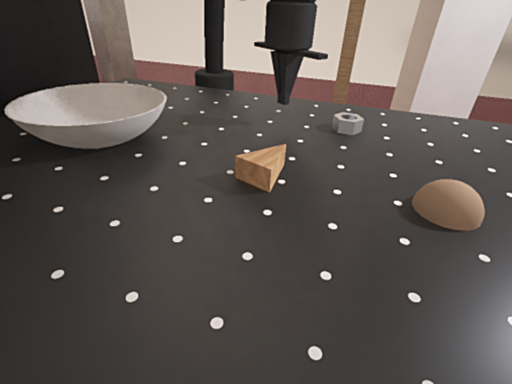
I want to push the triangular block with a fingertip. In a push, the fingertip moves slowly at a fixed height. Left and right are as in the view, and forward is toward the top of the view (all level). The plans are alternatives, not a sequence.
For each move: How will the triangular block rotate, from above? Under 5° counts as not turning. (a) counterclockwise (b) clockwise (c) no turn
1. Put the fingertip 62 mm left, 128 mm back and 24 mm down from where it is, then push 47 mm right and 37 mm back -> b
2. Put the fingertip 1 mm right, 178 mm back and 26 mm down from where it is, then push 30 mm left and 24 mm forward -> a
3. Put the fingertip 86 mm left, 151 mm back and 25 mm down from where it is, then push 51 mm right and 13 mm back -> a
